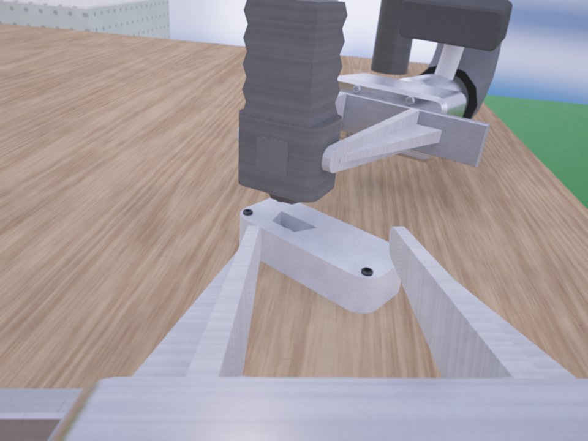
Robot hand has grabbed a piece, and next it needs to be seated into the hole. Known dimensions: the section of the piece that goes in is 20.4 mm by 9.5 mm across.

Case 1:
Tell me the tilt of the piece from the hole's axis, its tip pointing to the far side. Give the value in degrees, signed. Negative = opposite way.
-1.0
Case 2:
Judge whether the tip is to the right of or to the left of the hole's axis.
Left
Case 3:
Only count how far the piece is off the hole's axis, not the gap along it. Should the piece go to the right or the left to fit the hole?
It should go to the right.
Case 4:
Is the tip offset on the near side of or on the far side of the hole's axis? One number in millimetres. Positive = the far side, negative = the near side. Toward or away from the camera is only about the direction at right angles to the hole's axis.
-6.5
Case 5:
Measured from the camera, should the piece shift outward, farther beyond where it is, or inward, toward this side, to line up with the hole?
Outward
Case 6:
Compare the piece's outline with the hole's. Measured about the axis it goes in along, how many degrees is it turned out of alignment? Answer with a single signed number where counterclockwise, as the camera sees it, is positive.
+13.3 degrees
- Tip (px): [285, 198]
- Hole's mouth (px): [291, 222]
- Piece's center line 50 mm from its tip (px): [292, 89]
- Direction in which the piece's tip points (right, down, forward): [-0.06, 0.89, 0.45]
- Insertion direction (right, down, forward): [-0.07, 0.88, 0.46]
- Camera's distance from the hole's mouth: 23.8 cm
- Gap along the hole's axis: 15.7 mm
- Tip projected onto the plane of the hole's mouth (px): [283, 228]
